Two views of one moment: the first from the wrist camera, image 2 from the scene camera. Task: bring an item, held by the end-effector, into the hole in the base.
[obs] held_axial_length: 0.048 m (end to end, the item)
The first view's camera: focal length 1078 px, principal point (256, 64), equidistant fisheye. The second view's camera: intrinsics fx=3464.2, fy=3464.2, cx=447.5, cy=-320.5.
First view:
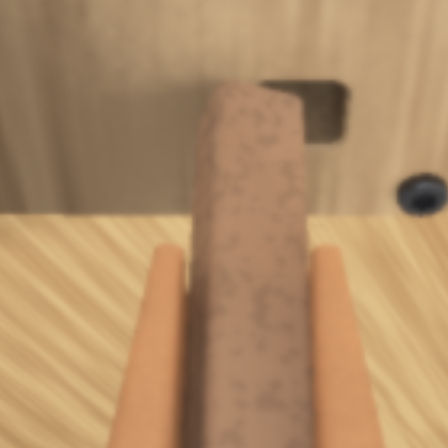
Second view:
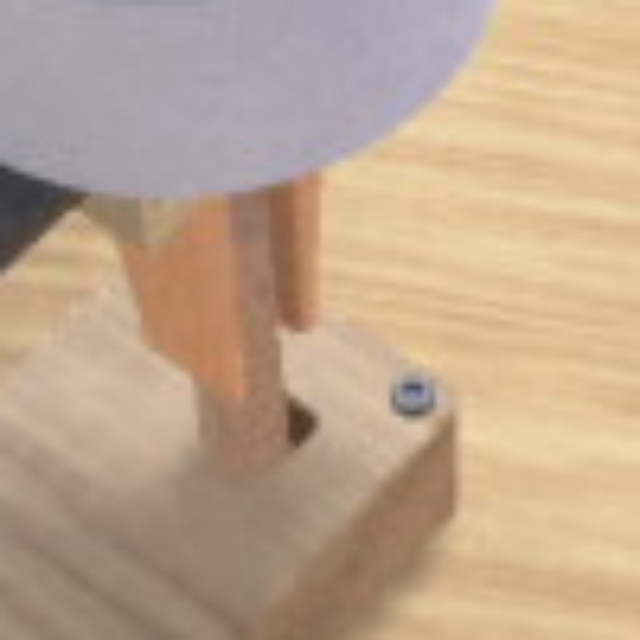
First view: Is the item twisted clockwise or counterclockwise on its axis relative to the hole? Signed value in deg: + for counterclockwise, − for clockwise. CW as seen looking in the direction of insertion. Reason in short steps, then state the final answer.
Across its tip, its midline runs from (206, 108) to (291, 129)
Matched to the hole, that would run from (204, 118) to (293, 119)
So it's rolled about 18° clockwise
=> -18
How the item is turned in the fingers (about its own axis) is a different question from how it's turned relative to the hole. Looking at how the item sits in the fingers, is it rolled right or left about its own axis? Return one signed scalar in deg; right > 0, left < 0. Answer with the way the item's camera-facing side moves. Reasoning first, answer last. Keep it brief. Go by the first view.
Across its tip, its midline runs from (206, 108) to (291, 129)
Square in the fingers, that would run from (204, 118) to (293, 119)
So it's rolled about 18° right
=> 18
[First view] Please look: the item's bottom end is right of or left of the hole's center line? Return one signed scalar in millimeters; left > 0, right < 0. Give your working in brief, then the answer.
Tip at (249, 118), hole at (299, 116)
Gap along the axis ≈ 0.3 mm
Pushed straight in, it lands at (249, 116)
Its miss has a component of 50.7 px left
Scale that way ≈ 9.24 px/mm
Offset = 50.7 / 9.24 = 5.5 mm
=> 5.5
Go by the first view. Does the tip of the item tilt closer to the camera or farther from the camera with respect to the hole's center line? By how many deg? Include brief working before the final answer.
If it were straight, the item would be seen about 46° from end-on
It's seen about 44° from end-on
Its rear end leans 46 - 44 = 2° closer to the camera, so its tip points farther from the camera
=> farther, 2 degrees
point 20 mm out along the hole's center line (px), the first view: (307, 265)
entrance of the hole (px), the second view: (271, 425)
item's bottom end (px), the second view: (245, 450)
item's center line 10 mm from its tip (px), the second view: (240, 404)
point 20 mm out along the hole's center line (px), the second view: (267, 332)
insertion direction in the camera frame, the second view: [0.00, 0.75, 0.66]
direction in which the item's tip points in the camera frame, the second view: [0.03, 0.76, 0.65]
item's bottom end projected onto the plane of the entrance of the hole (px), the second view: (245, 451)
